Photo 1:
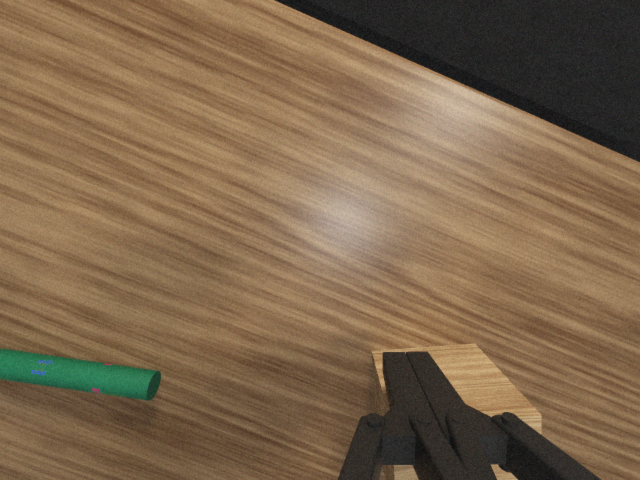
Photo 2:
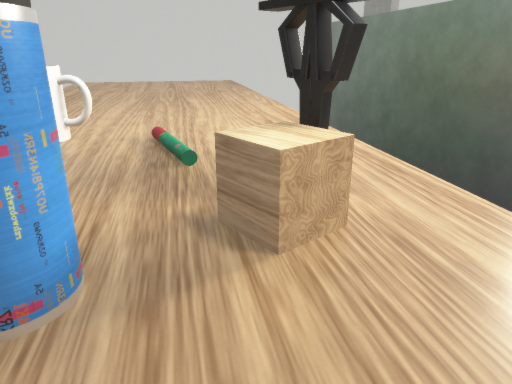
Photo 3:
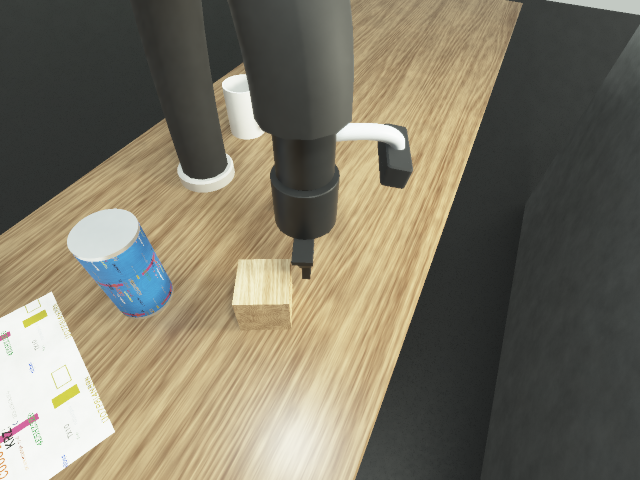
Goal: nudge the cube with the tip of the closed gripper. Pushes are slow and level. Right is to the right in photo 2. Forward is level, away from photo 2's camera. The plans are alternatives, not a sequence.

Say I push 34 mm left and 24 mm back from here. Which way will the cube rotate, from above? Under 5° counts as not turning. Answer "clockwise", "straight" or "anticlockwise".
anticlockwise

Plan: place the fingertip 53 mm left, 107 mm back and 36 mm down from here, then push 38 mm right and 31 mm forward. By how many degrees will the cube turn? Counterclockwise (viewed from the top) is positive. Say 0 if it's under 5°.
13

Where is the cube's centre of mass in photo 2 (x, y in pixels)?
[282, 180]

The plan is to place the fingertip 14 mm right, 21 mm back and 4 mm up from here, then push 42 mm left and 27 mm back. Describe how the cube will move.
It slides along with almost no turn.

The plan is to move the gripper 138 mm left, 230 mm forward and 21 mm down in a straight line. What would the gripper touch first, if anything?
Nothing

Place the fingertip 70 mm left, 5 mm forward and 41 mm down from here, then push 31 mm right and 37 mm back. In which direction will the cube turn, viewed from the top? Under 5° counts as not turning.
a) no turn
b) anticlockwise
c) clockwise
a

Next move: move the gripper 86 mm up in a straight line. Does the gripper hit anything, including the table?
No

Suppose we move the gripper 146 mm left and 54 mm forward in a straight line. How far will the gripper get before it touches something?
All the way

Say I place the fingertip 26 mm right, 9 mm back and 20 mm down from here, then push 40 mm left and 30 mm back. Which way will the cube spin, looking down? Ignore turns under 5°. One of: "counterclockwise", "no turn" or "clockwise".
no turn

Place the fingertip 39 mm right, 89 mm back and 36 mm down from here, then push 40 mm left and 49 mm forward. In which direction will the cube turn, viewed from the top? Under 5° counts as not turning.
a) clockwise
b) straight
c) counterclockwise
c

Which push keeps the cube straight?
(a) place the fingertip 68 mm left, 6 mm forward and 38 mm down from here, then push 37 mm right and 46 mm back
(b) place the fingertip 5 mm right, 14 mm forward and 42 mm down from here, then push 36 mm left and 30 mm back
(a)

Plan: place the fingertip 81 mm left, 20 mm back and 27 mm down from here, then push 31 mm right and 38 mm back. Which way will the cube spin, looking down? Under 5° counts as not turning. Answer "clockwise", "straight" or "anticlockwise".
anticlockwise

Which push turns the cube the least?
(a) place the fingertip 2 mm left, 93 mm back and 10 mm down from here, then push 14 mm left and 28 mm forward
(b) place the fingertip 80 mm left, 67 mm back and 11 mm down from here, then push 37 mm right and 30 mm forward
(a)
